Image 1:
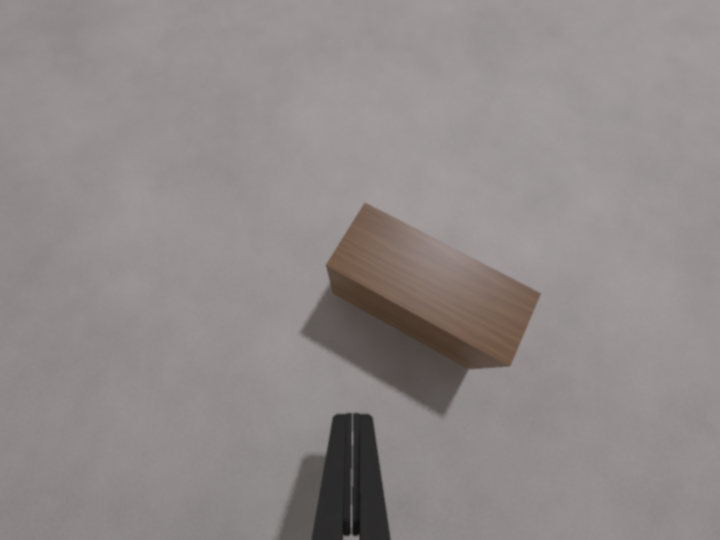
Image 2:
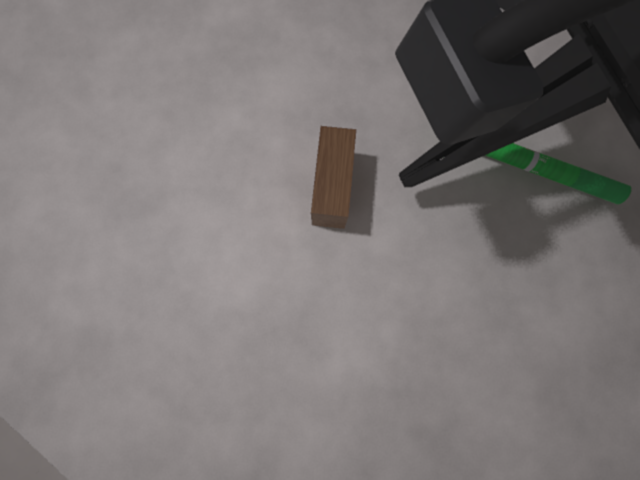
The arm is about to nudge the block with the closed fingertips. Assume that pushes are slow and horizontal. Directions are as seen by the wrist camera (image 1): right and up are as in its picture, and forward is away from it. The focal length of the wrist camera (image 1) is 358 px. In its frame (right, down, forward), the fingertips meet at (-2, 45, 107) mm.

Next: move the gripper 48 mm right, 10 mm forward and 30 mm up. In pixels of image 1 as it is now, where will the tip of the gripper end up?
(500, 317)

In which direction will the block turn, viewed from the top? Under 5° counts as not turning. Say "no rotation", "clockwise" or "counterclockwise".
counterclockwise
